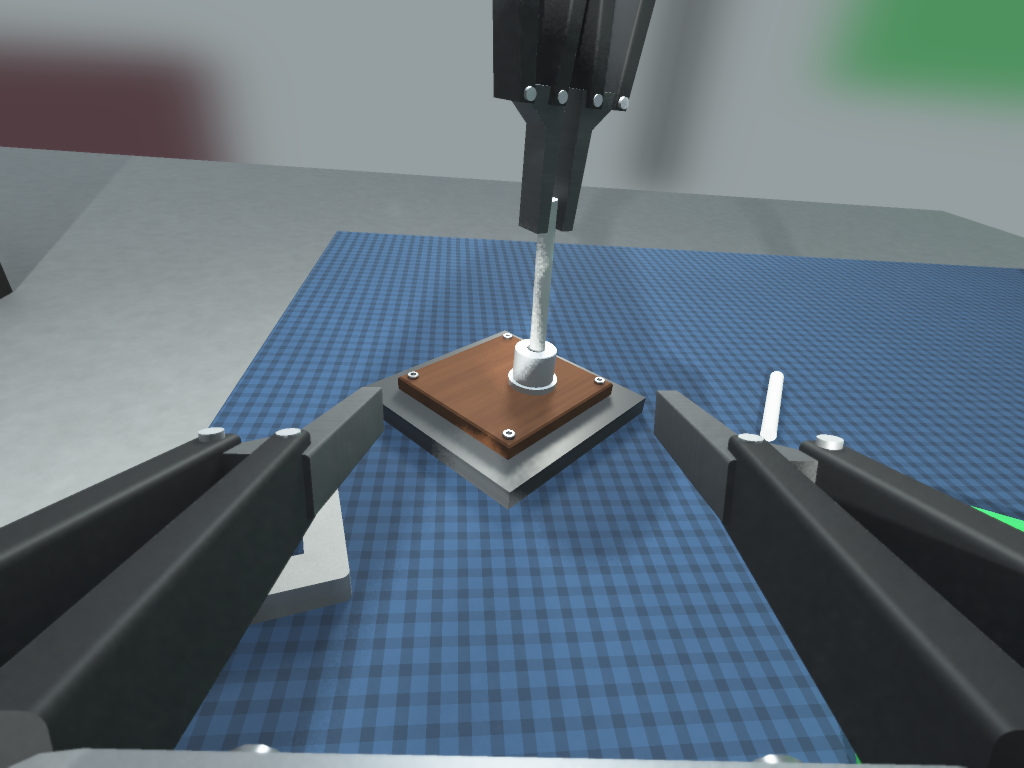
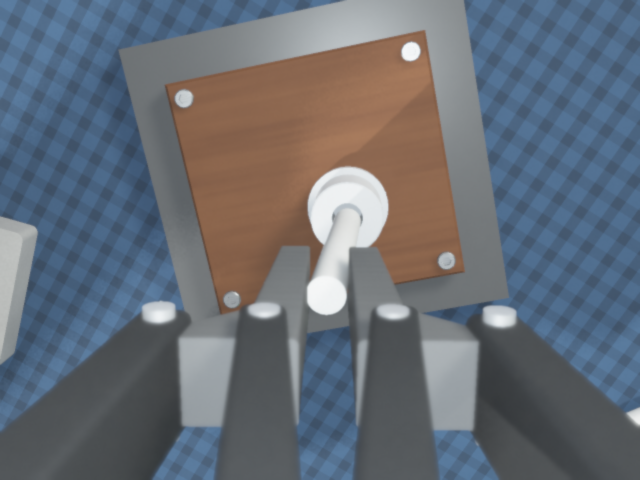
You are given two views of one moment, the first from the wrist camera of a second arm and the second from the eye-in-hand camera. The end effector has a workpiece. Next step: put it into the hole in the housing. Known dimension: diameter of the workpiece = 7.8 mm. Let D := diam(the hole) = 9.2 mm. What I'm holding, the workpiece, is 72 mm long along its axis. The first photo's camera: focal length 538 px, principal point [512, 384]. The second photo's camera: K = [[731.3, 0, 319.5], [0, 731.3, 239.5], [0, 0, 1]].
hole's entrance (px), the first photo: [536, 348]
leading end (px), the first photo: [537, 346]
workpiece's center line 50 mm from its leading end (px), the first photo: [545, 249]
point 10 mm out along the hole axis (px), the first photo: [538, 330]
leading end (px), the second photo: [347, 221]
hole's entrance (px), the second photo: [347, 218]
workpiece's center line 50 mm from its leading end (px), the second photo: [334, 266]
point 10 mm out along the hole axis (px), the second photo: [346, 225]
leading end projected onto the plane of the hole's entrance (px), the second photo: [347, 220]
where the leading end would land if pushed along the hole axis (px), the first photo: [537, 348]
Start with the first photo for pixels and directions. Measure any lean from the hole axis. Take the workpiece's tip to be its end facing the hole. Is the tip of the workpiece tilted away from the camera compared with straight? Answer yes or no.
yes
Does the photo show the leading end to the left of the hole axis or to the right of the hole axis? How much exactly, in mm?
right, 1 mm
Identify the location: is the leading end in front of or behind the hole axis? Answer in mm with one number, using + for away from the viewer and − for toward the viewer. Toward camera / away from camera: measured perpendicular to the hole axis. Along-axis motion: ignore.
-1
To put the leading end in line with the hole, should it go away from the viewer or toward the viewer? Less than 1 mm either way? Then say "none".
none
